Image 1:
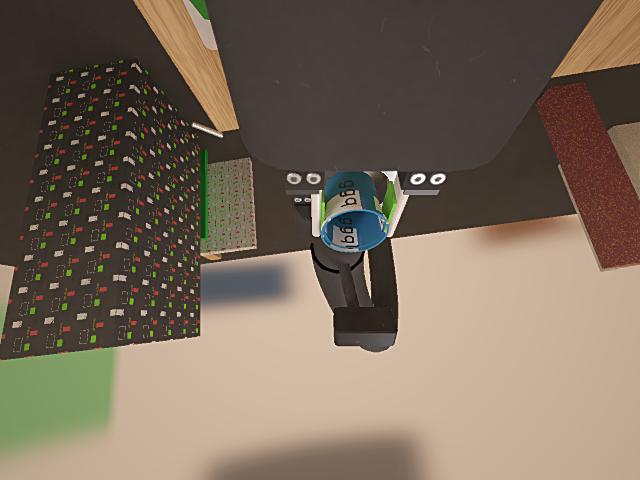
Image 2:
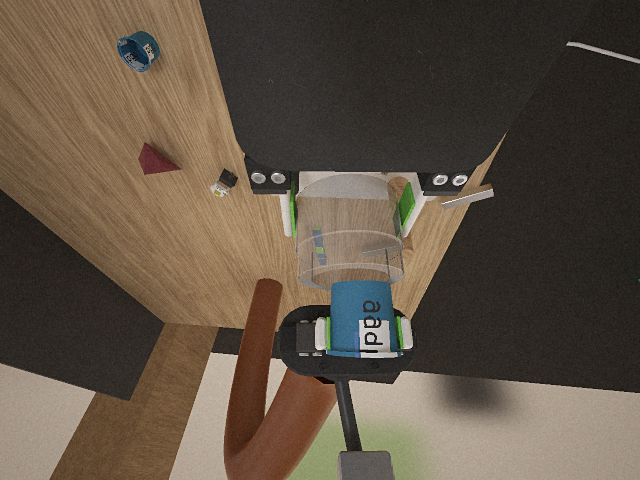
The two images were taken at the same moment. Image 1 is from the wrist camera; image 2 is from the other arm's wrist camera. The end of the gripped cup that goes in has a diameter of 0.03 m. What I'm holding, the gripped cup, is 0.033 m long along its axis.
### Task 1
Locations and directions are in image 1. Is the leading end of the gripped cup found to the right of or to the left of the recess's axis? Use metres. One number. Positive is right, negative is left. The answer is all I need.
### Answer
-0.005

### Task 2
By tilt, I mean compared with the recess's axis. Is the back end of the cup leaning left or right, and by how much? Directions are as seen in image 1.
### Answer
Right, 2°

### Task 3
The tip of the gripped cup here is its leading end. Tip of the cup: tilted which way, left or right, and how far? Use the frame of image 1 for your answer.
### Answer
2° to the left

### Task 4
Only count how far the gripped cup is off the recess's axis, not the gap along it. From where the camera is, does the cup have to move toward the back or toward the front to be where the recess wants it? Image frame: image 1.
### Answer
back

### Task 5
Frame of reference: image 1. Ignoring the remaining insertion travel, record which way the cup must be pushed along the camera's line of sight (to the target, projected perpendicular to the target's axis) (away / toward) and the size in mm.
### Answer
Away, 5 mm

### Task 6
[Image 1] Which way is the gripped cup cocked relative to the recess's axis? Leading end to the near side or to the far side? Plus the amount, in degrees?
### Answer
4° to the far side

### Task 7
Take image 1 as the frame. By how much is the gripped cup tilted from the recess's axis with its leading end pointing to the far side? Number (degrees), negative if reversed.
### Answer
4
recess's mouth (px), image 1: (357, 191)
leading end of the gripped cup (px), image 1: (349, 190)
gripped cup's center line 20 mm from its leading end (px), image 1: (352, 214)
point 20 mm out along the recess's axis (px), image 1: (360, 217)
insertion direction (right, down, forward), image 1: [0.01, -0.85, 0.53]
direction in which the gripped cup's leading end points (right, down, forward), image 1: [-0.01, -0.80, 0.60]
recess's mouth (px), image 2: (350, 279)
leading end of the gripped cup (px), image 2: (360, 285)
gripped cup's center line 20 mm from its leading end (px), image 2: (361, 325)
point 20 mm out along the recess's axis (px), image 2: (352, 320)
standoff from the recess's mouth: 0.002 m
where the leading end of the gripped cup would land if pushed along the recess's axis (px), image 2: (360, 281)
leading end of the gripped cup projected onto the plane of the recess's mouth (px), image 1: (348, 187)

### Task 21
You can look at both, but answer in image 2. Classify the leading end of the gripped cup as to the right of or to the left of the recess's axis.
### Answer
right

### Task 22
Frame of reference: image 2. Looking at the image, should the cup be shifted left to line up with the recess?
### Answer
Yes
